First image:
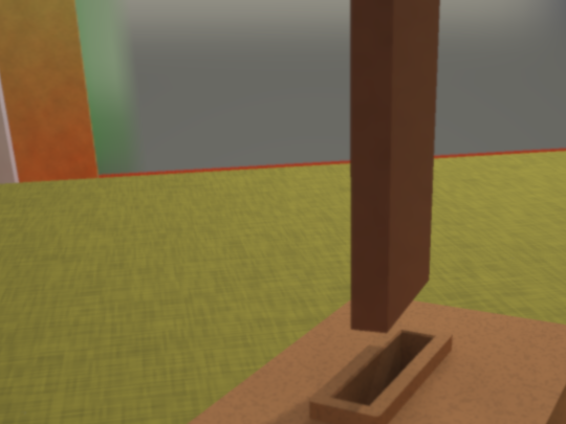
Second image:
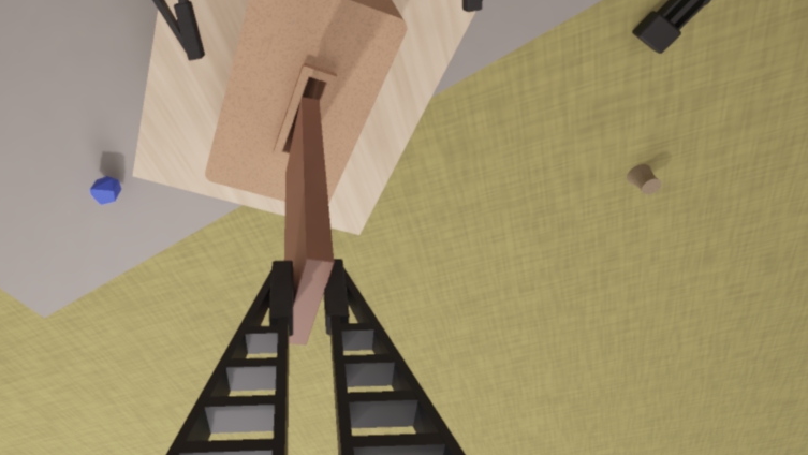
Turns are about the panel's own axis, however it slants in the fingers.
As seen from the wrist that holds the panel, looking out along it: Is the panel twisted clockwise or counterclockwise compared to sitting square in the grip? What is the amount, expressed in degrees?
Clockwise, 13 degrees
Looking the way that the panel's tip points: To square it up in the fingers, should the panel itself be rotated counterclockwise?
Yes
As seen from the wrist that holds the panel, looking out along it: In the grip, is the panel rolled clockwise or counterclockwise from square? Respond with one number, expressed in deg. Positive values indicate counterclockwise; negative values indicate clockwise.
-13
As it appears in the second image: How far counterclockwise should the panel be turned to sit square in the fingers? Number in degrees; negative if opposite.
13
